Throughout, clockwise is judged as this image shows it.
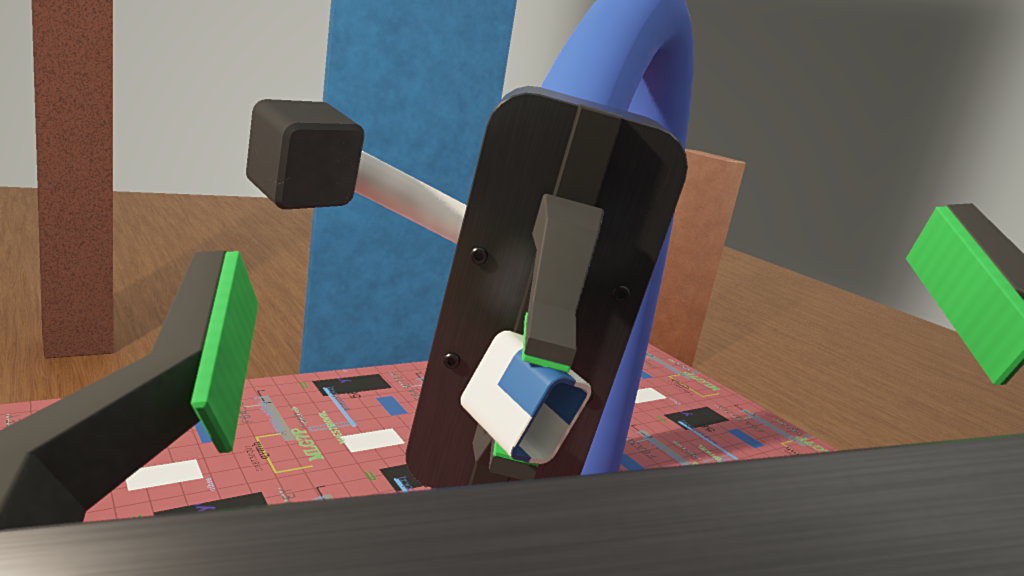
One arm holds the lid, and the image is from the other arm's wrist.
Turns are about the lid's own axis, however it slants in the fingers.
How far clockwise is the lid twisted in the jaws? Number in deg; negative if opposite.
18.2
